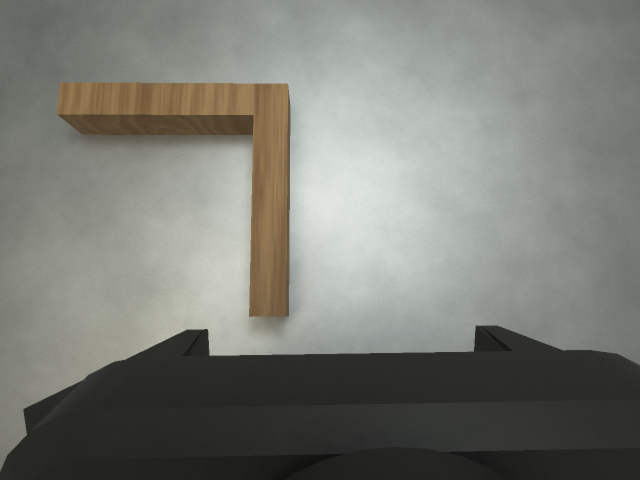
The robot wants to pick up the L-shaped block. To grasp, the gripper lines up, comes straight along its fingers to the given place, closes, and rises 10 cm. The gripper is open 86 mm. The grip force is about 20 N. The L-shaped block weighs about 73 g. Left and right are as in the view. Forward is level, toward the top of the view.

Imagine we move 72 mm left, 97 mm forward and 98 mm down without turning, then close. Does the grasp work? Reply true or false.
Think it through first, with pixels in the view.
Open fingertips: (130, 161) and (279, 160)
Their height above the table: 10 mm
Way in: a finger hits the L-shaped block at (279, 171).
Answer: false

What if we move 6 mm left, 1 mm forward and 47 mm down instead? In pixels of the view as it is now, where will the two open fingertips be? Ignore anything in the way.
(220, 336) and (420, 333)

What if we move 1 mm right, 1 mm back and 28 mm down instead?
(229, 344) and (451, 340)
